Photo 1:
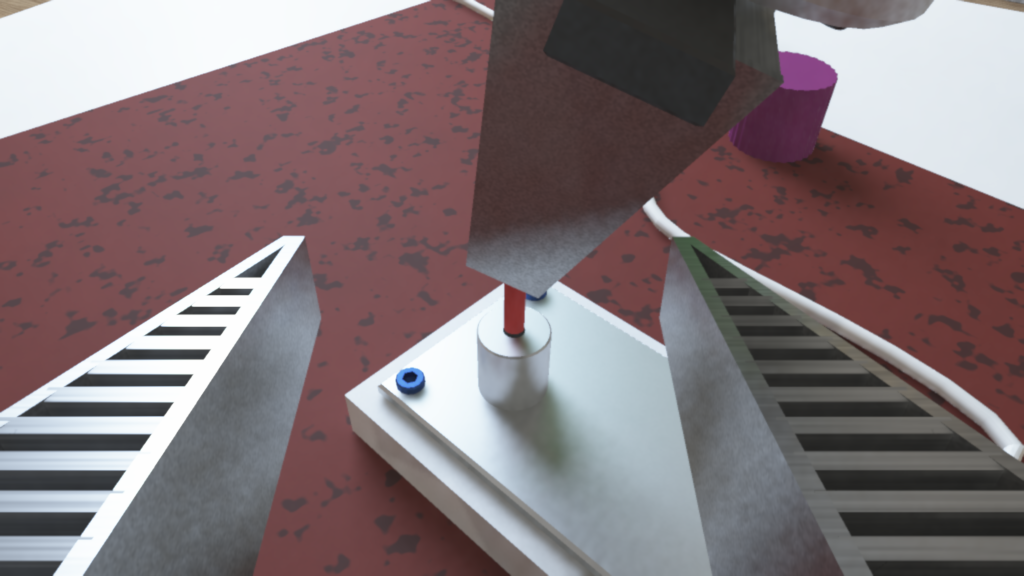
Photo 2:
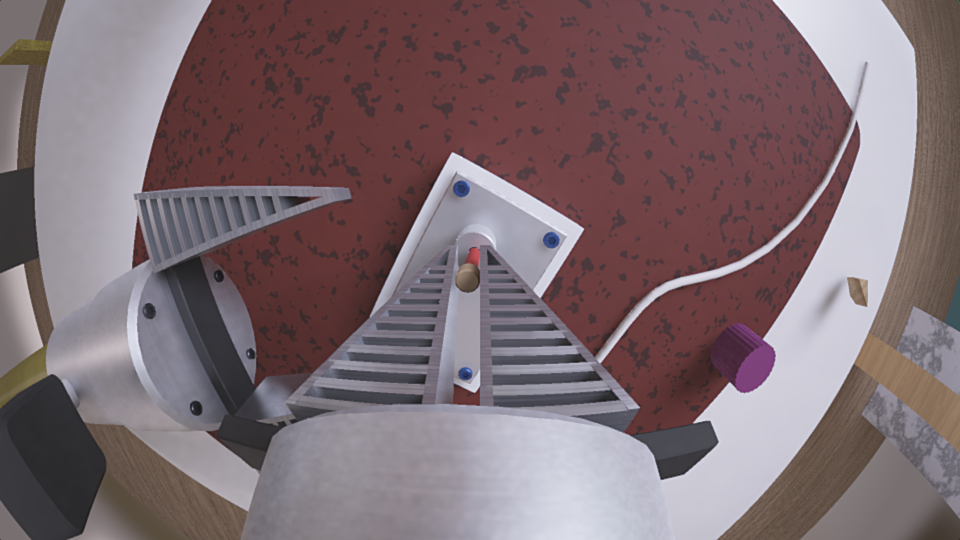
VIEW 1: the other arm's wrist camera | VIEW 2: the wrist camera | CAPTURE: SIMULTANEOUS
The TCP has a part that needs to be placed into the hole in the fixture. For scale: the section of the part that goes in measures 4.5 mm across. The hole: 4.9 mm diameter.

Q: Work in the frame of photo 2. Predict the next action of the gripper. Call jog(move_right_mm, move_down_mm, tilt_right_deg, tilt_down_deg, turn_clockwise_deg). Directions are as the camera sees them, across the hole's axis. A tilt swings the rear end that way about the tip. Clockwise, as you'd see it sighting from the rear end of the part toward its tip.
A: jog(0.0, 0.0, 0, 0, 0)
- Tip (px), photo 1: (514, 326)
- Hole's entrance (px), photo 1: (514, 329)
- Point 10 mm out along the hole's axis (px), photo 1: (514, 296)
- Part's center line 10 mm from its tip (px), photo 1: (514, 292)
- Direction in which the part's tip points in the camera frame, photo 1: [-0.02, 0.73, 0.68]
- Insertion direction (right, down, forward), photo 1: [-0.01, 0.74, 0.68]
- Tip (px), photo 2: (474, 253)
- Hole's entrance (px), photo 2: (474, 253)
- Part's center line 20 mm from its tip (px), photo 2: (470, 269)
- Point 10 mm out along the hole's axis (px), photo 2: (472, 260)
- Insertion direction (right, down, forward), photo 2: [0.04, -0.29, 0.96]
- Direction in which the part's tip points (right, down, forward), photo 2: [0.05, -0.29, 0.96]
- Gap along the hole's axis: 1 mm
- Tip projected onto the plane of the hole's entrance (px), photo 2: (474, 253)
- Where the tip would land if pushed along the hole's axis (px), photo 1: (513, 329)
